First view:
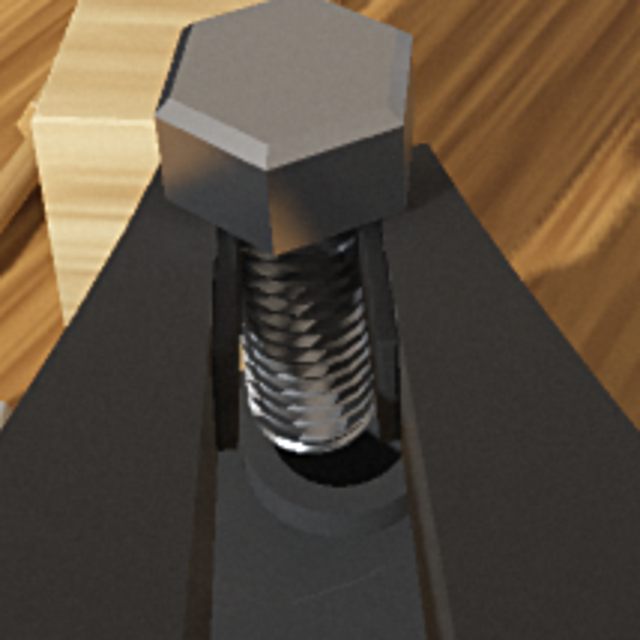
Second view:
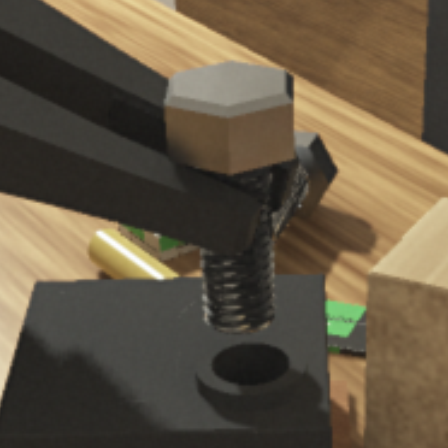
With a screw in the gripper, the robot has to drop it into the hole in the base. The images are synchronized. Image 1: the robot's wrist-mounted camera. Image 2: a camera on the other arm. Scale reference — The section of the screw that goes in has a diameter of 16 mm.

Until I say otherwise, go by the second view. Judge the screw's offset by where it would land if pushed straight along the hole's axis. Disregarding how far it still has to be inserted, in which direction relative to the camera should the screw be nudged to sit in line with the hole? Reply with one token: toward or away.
toward

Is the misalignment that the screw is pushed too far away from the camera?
Yes

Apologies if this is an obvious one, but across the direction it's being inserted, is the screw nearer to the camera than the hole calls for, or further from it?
further

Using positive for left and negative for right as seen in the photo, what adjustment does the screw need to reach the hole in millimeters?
-1.9 mm
